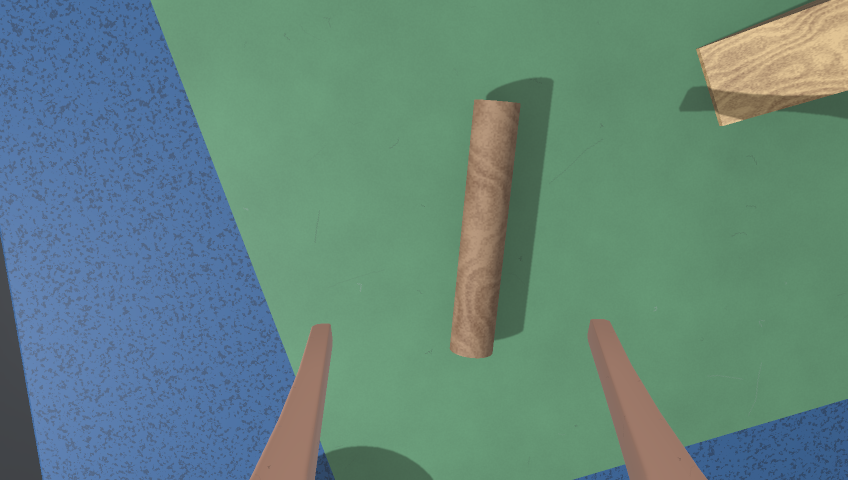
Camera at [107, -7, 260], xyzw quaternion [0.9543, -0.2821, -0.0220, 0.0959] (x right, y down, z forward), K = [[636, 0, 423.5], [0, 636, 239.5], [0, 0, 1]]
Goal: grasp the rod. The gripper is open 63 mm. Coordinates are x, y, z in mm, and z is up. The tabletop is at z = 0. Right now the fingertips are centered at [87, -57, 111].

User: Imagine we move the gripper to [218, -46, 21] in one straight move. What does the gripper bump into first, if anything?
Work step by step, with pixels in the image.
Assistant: Path of the gripper's tip: [460, 330] to [733, 36]
Height above the table: 111 mm to 21 mm
After 153 mm, a finger hits the wedge at [821, 50].
Answer: The wedge

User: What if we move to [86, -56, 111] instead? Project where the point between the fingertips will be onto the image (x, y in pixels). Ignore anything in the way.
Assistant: [455, 329]

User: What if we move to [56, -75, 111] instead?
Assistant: [396, 453]
